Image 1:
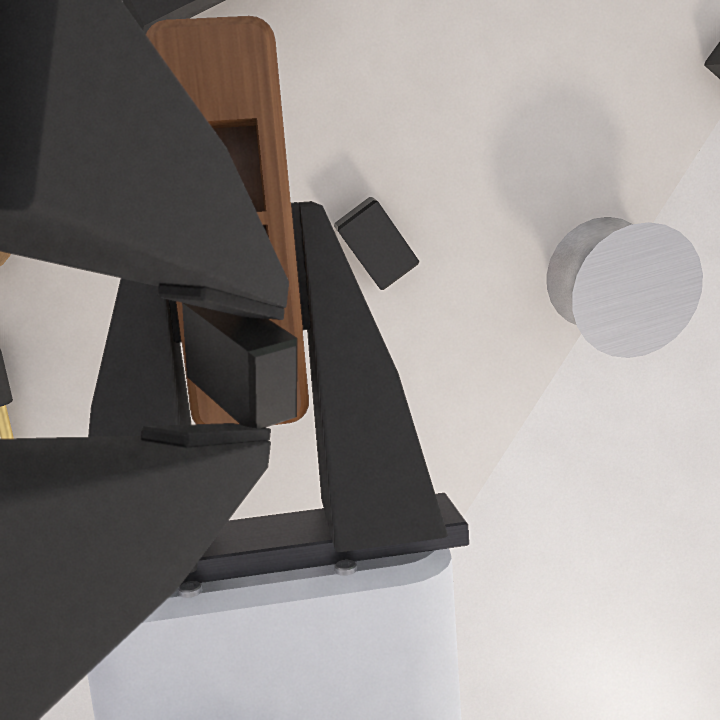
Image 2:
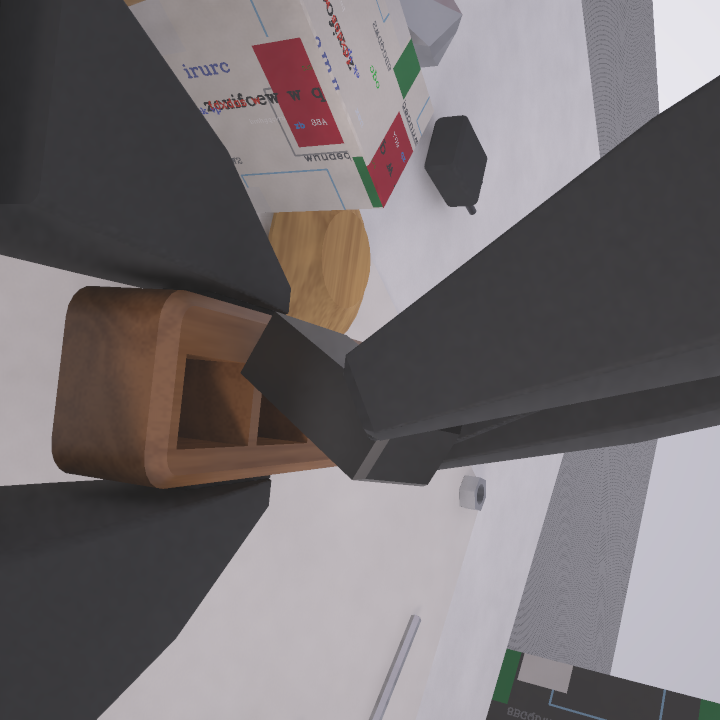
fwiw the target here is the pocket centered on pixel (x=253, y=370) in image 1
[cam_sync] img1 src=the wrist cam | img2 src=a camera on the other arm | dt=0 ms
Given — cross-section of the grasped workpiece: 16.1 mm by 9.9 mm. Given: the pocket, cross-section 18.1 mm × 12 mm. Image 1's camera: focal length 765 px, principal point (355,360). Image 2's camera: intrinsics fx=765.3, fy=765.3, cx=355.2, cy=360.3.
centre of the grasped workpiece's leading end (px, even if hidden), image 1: (205,333)
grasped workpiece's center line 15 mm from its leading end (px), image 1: (243,362)
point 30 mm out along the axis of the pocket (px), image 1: (255,406)
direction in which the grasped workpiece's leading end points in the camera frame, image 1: [-0.61, -0.39, 0.70]
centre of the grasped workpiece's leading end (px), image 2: (292,350)
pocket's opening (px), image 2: (219,403)
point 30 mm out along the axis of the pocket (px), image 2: (433,426)
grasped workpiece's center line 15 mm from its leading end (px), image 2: (357,406)
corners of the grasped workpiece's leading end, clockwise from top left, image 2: (272,315), (336,336), (310,381), (244,365)
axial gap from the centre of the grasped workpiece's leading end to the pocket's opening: 0.53 cm
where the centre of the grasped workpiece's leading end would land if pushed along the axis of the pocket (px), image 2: (260,347)
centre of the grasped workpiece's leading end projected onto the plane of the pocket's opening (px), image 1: (206,329)

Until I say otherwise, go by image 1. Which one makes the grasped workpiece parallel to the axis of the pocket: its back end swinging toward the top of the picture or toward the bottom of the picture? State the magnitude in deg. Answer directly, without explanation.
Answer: 14° up

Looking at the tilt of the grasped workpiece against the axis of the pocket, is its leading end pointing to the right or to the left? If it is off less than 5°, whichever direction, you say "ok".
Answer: left

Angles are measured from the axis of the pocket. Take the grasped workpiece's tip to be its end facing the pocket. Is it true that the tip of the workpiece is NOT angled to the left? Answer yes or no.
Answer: no

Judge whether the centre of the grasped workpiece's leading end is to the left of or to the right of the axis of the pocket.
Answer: left

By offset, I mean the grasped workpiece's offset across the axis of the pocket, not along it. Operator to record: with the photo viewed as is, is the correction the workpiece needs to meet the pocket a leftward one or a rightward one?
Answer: Rightward

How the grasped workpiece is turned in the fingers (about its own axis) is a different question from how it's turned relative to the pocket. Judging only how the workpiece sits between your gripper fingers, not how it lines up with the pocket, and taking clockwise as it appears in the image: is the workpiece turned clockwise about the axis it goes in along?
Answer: No

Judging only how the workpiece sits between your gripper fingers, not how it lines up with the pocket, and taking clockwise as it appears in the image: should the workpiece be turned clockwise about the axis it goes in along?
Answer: Yes

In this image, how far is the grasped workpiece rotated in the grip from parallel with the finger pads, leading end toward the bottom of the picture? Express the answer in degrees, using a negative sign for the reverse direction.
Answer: -19

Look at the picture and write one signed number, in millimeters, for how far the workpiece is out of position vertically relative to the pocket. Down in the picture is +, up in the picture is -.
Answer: -9.0 mm

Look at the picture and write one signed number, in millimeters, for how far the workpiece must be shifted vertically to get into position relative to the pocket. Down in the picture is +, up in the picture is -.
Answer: +9.0 mm

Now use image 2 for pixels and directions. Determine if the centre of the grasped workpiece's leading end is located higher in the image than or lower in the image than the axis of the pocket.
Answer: higher

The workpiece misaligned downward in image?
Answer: No
